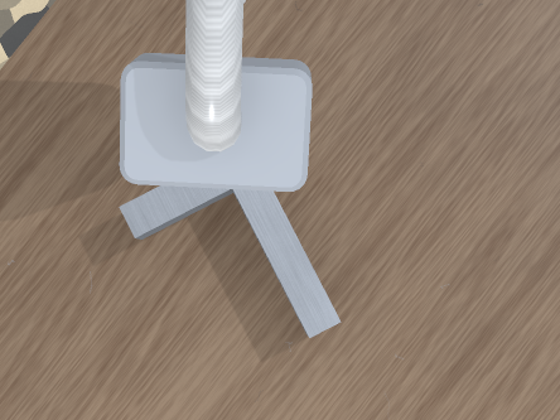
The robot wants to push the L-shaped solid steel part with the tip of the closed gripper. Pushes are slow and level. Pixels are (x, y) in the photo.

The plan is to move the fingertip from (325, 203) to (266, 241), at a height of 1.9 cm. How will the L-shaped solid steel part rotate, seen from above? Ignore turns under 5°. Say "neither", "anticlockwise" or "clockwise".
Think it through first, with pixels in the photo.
In the photo, it goes mostly left.
The center of mass is at (242, 225).
The push's line passes below the center of mass.
Pushing left, below the center of mass, turns it clockwise.
Answer: clockwise
